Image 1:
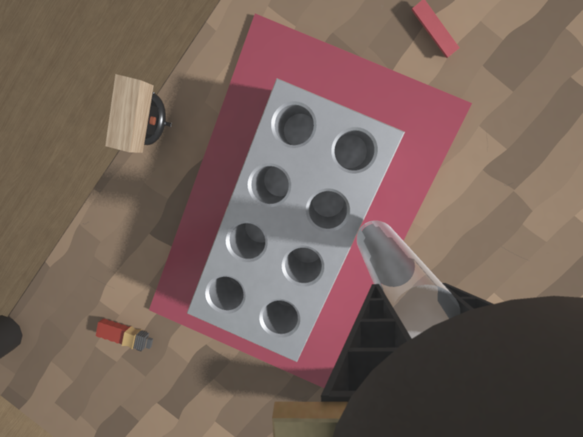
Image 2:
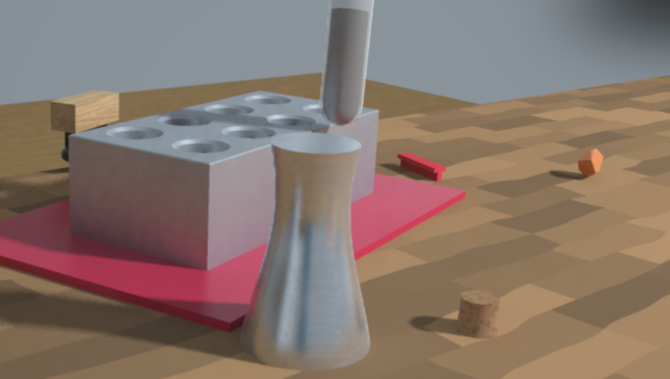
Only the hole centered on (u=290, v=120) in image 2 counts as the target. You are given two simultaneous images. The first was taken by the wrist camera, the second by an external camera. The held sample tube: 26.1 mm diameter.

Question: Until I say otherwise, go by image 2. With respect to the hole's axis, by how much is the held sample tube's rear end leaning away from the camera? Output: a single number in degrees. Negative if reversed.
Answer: -2
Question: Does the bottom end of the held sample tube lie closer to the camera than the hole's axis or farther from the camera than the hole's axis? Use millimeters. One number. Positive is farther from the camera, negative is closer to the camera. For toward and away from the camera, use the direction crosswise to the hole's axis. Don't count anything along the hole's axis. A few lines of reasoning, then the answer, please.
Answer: Tip at (339, 125), hole at (290, 120)
Gap along the axis ≈ 2.7 mm
Pushed straight in, it lands at (338, 129)
Its miss has a component of 7.1 px closer to the camera
Scale that way ≈ 0.34 px/mm
Offset = 7.1 / 0.34 = 20.9 mm
=> -20.9
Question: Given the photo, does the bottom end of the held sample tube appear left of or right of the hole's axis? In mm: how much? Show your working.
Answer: Tip at (339, 125), hole at (290, 120)
Gap along the axis ≈ 2.7 mm
Pushed straight in, it lands at (338, 129)
Its miss has a component of 49.0 px right
Scale that way ≈ 1.61 px/mm
Offset = 49.0 / 1.61 = 30.4 mm
=> 30.4 mm right
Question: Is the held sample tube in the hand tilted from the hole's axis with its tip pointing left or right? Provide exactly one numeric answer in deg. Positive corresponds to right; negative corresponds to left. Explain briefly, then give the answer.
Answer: Tip at (339, 125)
50 mm back along its center line: (347, 44)
If it were straight, that would be at (343, 43)
The difference has a component of 3.2 px right
At about 1.68 px/mm, that's 3.2 / 1.68 = 1.9 mm
Its rear end leans asin(1.9 / 50) = 2° that way, so its tip points left
=> -2
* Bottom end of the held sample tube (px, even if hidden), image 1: (372, 234)
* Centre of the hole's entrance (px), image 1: (327, 210)
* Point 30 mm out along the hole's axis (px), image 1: (327, 217)
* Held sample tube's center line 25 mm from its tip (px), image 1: (378, 244)
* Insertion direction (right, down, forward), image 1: [0.10, -0.17, 0.98]
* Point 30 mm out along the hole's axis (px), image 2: (292, 72)
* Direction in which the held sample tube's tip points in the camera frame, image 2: [-0.09, 0.94, 0.32]
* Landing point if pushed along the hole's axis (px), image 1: (372, 234)
